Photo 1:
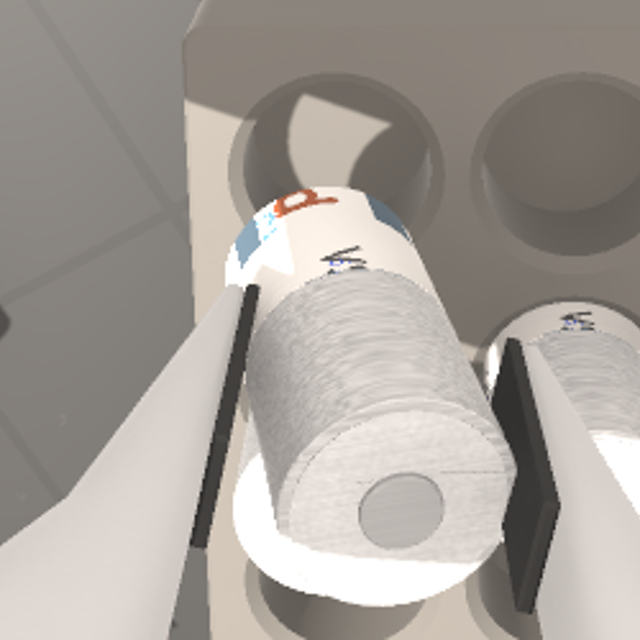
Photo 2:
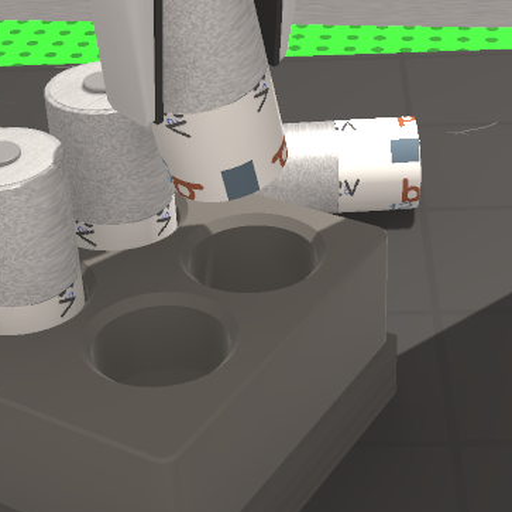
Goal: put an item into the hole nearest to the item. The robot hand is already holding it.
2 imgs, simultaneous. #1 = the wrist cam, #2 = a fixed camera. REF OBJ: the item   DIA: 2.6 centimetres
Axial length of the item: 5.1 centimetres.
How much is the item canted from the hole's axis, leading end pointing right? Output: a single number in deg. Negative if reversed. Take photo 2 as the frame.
+9

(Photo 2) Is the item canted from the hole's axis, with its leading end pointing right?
Yes

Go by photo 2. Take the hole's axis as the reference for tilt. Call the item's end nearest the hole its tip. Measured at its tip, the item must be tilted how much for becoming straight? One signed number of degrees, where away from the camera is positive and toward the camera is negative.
-9°

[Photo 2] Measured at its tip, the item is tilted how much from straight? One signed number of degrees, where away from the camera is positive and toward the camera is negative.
+9°

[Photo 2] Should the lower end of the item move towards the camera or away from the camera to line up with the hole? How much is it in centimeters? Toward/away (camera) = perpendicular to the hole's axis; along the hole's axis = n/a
Towards, 0.44 cm

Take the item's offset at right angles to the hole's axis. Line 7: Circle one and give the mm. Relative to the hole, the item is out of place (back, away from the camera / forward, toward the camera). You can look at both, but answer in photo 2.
Back, away from the camera, 4.4 mm
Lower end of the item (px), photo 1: (320, 272)
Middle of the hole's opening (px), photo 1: (336, 175)
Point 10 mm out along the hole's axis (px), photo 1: (332, 203)
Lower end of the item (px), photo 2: (227, 162)
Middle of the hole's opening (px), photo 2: (252, 251)
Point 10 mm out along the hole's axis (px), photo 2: (250, 211)
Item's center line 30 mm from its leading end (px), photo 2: (194, 43)
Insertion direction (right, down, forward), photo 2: [0.07, 0.81, 0.58]
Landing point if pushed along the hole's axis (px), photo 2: (232, 241)
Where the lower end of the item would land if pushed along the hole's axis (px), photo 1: (327, 212)

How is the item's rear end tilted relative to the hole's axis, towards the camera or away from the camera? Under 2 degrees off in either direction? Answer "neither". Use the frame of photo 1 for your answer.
neither

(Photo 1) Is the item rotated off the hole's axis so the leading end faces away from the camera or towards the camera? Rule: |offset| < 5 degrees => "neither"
neither
